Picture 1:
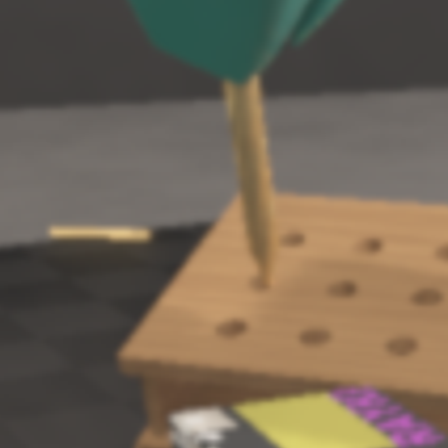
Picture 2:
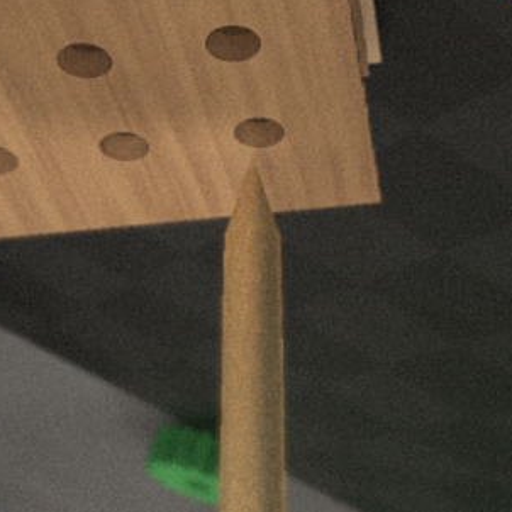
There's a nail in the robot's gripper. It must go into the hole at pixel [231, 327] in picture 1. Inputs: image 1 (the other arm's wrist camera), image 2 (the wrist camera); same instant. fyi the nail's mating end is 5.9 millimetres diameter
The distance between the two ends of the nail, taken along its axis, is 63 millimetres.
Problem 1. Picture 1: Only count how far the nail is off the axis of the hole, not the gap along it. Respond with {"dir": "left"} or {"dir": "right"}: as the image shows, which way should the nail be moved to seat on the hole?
{"dir": "left"}
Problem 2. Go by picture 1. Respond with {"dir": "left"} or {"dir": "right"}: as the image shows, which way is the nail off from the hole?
{"dir": "right"}
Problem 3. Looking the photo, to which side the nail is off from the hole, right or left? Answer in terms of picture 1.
Right
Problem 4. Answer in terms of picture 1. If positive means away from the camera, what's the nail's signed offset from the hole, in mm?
-4.8 mm
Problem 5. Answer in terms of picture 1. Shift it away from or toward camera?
Away
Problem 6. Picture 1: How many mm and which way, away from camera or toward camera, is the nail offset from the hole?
4.8 mm toward the camera.
